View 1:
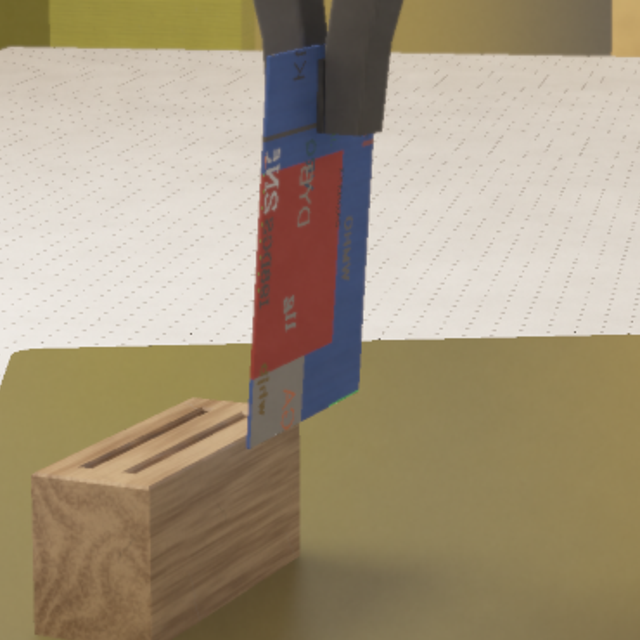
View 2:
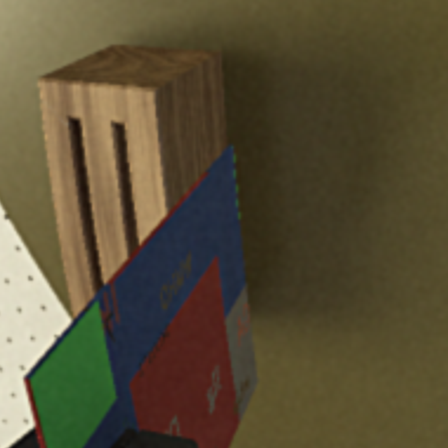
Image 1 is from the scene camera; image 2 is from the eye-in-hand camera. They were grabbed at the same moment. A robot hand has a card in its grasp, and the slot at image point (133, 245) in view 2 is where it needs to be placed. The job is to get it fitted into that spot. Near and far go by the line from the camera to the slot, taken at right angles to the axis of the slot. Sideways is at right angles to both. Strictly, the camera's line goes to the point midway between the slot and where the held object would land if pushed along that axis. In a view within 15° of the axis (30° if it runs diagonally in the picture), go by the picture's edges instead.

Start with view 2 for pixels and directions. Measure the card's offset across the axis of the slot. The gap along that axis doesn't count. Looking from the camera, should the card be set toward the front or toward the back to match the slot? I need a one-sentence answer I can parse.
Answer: It should be set toward the back.

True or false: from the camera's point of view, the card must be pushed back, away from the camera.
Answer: True

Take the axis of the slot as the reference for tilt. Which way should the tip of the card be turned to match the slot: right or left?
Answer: Right

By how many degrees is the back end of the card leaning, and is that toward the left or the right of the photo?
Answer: 3°, toward the right.

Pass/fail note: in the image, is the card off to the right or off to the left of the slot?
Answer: Off to the right

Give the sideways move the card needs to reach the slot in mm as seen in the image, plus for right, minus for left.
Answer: -19.9 mm
